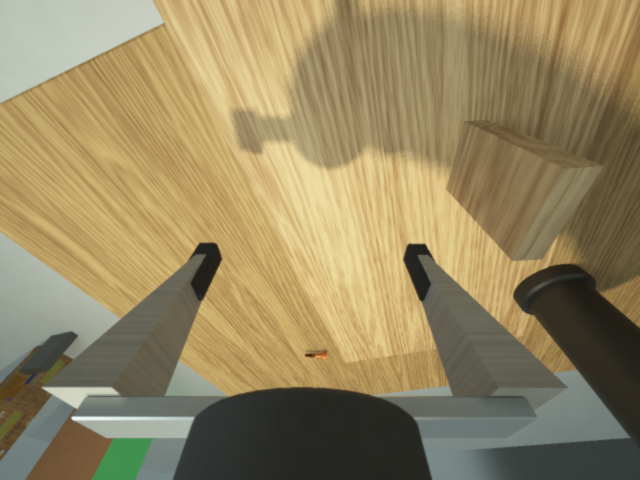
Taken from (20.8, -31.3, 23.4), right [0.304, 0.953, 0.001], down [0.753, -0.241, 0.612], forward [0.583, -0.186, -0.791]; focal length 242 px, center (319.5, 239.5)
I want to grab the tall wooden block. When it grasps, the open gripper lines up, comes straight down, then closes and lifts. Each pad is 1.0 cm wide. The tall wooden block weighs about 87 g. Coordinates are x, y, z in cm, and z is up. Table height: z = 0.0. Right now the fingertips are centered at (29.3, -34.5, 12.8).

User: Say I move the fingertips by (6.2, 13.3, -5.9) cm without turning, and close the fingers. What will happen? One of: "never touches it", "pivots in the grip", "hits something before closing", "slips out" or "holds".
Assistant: holds

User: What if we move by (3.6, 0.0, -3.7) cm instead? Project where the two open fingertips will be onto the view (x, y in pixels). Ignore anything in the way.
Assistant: (260, 254) and (396, 254)

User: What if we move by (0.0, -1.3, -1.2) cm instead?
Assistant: (207, 244) and (377, 244)
